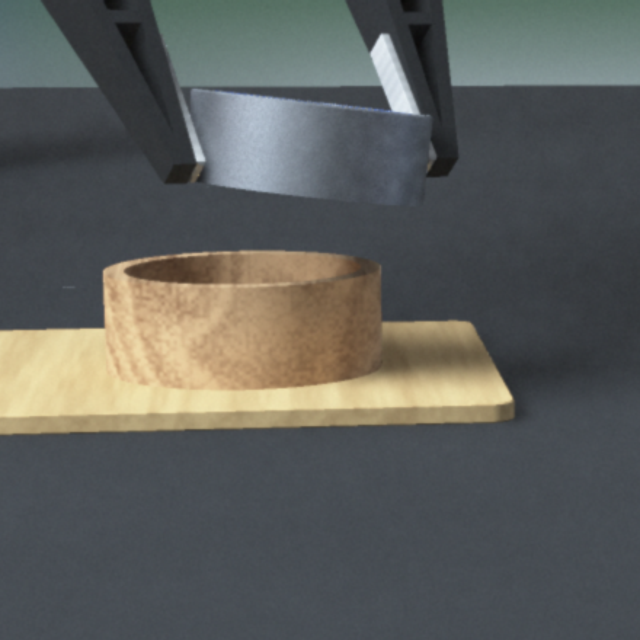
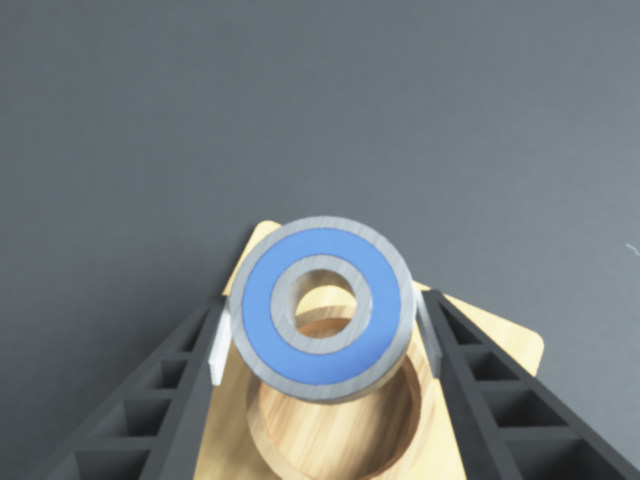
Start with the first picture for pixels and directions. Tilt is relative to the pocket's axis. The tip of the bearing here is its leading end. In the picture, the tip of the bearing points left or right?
left

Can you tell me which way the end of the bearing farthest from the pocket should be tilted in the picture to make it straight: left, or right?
Left

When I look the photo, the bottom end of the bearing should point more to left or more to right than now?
right

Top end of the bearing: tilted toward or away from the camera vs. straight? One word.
away

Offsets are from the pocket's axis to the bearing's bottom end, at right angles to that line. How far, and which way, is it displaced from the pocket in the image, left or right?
10.4 mm right

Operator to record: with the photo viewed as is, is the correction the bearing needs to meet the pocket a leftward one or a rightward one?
Leftward

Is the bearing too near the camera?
Yes

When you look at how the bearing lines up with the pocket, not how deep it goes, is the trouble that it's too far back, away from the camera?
No

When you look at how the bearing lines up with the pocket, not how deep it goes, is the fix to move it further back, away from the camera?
Yes
